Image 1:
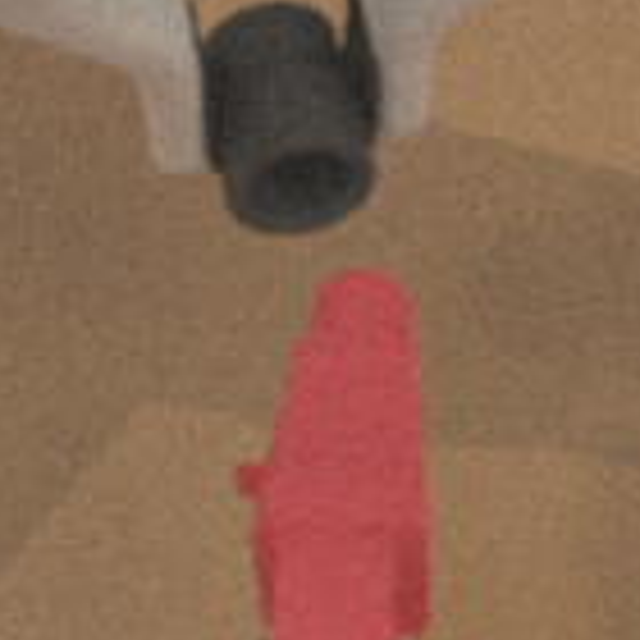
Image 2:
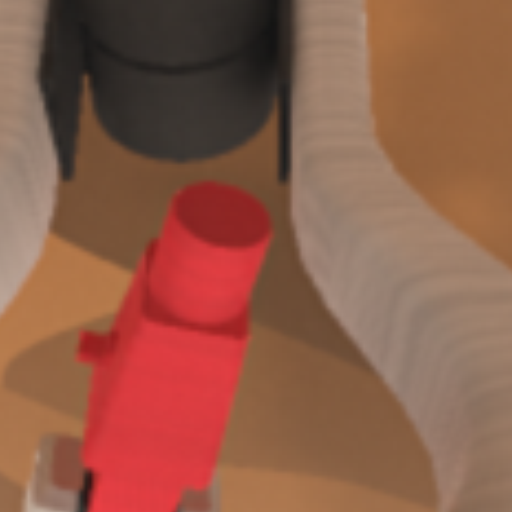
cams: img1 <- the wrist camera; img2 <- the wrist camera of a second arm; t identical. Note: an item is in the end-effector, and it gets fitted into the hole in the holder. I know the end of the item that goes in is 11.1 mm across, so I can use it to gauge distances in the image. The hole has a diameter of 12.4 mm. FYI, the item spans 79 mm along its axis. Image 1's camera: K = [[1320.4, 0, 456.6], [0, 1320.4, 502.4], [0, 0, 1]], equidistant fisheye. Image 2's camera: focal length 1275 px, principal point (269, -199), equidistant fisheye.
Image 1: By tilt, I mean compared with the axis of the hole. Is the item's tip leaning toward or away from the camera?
It's leaning away from the camera.
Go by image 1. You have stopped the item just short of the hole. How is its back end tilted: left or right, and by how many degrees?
Left, 13°
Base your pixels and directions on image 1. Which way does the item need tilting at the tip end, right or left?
Left
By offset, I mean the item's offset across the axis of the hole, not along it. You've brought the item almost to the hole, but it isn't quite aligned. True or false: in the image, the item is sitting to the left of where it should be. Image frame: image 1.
False
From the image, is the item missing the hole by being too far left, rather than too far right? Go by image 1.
No
